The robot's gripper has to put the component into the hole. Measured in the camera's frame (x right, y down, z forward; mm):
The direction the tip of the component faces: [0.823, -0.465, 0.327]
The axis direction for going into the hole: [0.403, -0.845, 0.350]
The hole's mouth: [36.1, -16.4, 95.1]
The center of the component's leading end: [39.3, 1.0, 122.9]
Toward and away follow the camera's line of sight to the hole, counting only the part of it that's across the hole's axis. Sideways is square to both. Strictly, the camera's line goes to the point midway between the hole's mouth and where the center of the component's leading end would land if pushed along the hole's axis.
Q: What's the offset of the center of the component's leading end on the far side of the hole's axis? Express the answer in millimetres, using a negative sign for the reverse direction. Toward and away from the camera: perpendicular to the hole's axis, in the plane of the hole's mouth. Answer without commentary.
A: 33
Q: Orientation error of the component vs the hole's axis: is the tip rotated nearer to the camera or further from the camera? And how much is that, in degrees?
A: further, 13.5°
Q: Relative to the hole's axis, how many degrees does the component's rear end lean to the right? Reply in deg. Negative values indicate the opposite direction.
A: -30.3
